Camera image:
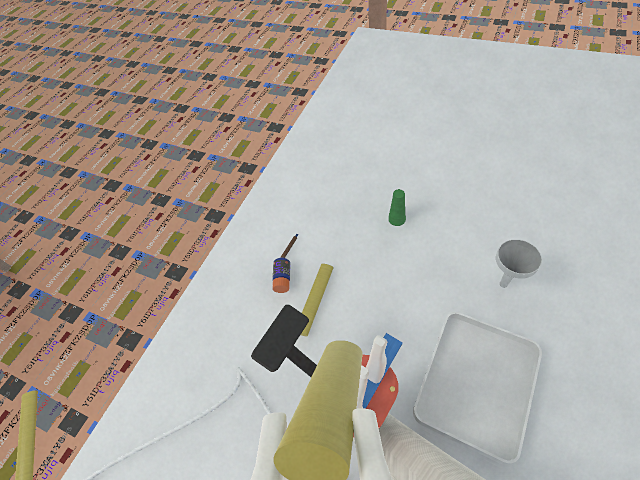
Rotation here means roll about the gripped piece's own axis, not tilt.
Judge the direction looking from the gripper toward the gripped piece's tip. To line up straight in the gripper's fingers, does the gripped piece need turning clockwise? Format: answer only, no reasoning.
No

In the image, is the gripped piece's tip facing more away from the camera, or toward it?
Away

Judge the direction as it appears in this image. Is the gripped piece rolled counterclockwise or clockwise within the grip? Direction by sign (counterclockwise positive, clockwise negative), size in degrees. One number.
-9

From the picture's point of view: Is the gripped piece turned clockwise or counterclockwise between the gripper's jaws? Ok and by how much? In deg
Clockwise, 9 deg

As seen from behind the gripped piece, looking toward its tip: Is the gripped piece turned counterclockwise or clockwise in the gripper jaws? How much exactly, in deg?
Clockwise, 9 deg
